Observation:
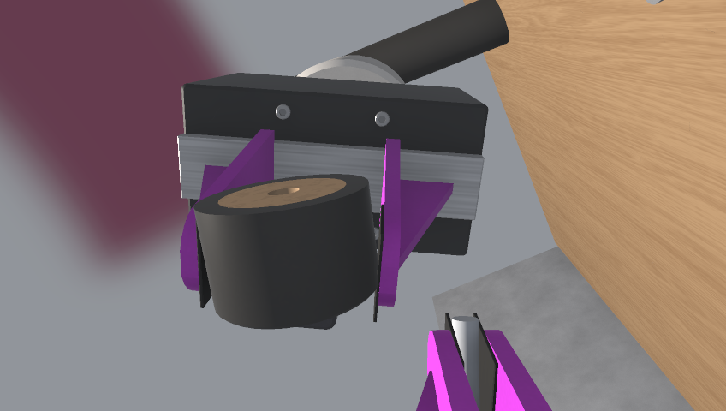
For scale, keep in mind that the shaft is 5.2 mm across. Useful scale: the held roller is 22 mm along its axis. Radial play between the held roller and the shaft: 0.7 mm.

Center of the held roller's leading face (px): [299, 290]
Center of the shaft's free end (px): [465, 318]
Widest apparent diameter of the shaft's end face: 26 px
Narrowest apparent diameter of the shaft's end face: 5 px
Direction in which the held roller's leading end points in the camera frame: [0.12, 0.97, 0.23]
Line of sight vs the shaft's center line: 78 degrees
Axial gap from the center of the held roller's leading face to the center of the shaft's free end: 5.2 mm
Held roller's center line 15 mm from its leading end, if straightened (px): [298, 220]
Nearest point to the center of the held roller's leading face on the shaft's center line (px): [464, 292]
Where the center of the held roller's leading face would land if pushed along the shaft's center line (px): [299, 315]
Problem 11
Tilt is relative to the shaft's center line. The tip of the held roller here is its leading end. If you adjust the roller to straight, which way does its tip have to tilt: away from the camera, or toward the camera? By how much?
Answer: Toward the camera, 15 degrees
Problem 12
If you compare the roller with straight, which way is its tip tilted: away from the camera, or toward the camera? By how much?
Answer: Away from the camera, 15 degrees
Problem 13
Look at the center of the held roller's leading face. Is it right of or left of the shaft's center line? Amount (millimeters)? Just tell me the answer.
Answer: 34.5 mm left
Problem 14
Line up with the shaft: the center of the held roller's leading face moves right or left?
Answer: Right
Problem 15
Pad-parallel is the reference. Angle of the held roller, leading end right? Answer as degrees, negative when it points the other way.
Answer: 11
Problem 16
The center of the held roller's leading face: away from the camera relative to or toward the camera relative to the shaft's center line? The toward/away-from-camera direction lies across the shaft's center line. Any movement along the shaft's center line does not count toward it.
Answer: Away
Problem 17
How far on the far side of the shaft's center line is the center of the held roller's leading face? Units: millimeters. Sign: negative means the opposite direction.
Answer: 4.1
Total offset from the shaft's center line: 34.8 mm
